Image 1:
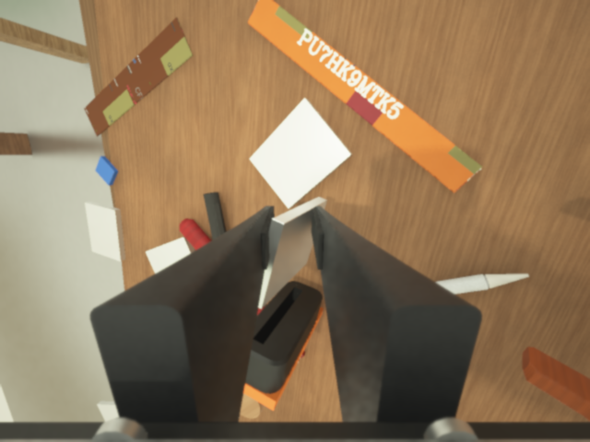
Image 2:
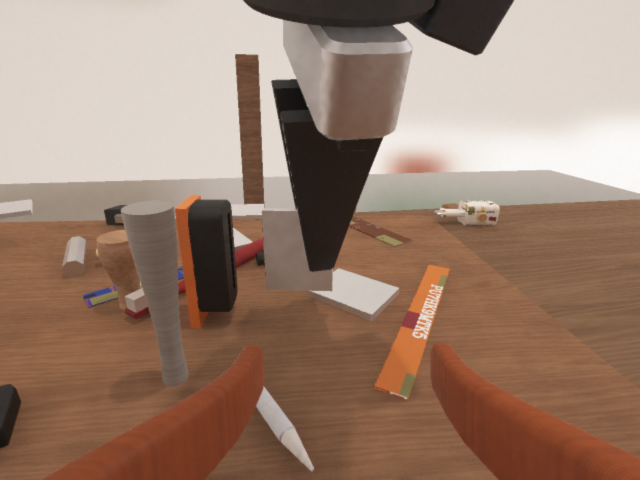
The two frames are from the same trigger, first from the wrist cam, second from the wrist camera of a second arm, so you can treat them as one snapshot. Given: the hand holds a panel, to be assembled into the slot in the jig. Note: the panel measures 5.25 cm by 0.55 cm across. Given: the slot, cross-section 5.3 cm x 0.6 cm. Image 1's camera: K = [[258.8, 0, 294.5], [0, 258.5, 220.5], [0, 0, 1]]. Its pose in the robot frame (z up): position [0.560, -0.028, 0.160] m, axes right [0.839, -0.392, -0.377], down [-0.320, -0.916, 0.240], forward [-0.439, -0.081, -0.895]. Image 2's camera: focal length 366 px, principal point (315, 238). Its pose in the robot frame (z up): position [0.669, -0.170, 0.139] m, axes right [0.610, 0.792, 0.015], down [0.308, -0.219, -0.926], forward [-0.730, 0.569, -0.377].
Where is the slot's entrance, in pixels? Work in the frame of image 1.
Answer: (281, 310)
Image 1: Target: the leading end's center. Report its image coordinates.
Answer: (283, 280)
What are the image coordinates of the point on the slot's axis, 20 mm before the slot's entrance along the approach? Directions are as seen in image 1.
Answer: (288, 281)
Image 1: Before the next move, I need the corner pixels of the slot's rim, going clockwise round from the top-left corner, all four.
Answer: (294, 287), (302, 290), (263, 344), (252, 339)
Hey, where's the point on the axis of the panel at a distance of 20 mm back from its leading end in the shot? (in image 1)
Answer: (292, 248)
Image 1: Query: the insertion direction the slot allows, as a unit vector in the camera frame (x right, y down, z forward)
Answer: [-0.20, 0.92, 0.33]
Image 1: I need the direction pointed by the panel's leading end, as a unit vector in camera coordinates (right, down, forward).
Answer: [-0.25, 0.89, 0.37]
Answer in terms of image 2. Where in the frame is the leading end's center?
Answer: (264, 249)
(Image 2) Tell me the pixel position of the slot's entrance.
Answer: (231, 253)
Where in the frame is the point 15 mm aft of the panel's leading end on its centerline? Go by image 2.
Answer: (288, 250)
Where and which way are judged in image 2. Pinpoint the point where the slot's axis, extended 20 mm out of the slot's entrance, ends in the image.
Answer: (263, 253)
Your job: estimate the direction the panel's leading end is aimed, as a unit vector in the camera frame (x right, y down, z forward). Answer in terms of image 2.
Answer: [-1.00, -0.02, 0.07]
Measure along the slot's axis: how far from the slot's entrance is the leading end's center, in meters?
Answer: 0.0202 m
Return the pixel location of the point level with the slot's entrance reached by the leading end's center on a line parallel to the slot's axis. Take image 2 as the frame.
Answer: (232, 249)
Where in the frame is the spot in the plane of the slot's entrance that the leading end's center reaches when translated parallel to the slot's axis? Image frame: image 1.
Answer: (276, 310)
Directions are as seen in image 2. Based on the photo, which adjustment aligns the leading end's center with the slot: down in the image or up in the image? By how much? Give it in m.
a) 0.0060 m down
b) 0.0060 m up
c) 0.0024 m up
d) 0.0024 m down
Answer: d
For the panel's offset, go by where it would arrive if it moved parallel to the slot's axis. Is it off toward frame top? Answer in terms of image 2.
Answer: Yes
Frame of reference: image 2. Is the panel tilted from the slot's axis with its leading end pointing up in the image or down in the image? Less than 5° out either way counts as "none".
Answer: none
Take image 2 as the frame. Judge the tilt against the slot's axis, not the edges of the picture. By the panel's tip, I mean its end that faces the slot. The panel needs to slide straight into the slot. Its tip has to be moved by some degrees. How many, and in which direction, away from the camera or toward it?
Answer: 4.4 degrees, toward the camera.
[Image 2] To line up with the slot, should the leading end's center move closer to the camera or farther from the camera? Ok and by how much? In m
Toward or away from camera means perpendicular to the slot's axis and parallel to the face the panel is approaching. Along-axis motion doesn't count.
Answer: 0.0015 m closer
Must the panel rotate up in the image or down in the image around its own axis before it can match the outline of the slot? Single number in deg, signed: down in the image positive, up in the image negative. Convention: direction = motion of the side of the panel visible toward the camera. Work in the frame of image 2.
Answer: 2.8
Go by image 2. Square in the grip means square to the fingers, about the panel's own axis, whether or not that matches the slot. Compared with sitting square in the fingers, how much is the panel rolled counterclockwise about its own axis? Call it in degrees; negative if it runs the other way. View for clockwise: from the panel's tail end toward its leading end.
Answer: -26.1
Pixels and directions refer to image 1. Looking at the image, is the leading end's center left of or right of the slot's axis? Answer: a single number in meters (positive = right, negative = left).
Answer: -0.0027
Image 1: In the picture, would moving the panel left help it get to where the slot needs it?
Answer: No
